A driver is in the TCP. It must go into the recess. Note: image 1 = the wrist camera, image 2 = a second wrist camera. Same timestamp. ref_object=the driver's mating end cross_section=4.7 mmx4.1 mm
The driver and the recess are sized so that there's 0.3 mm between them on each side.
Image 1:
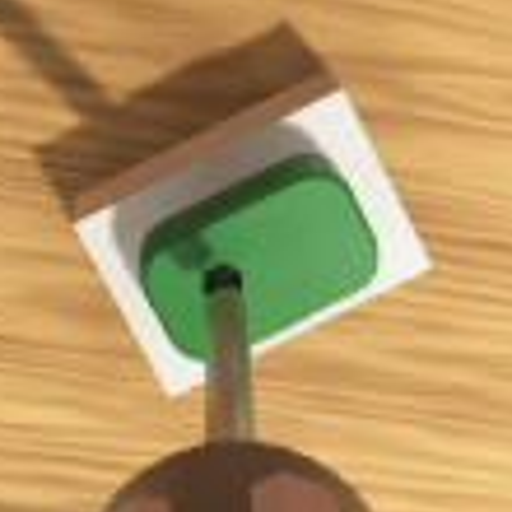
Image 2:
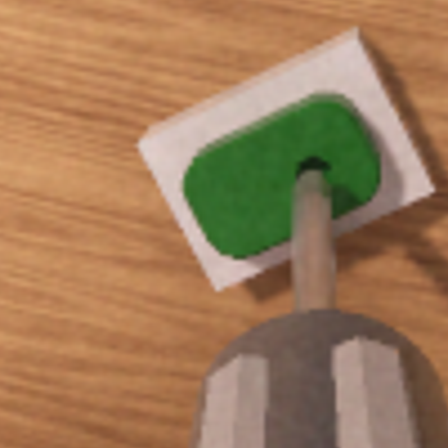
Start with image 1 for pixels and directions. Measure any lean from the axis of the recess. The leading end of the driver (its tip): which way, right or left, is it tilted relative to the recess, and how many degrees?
Right, 2.9°
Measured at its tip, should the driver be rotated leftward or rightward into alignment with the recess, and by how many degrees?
Leftward, 2.9°
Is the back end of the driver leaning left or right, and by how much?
Left, 2.9°
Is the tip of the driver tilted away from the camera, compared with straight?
Yes
